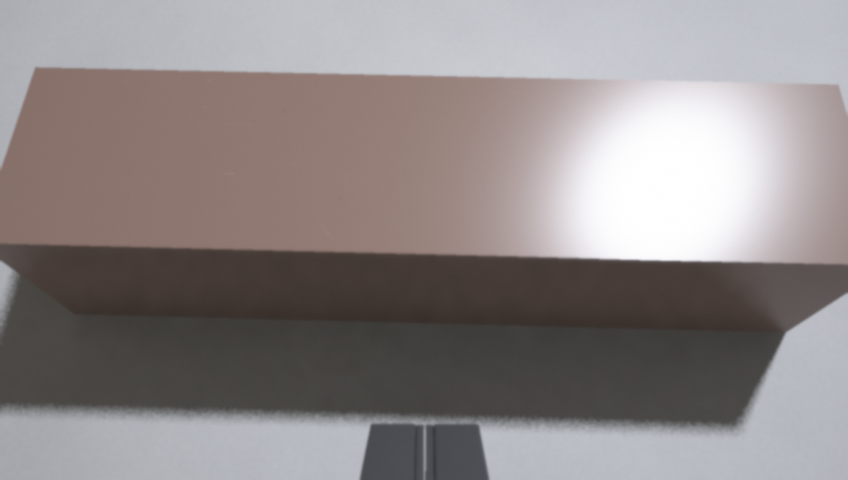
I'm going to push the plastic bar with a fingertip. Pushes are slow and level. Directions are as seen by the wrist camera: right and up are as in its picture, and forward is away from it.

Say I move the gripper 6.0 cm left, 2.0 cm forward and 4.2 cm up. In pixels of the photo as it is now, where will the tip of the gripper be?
(83, 183)

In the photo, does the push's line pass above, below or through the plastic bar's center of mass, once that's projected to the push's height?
Below it

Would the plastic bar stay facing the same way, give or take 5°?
No
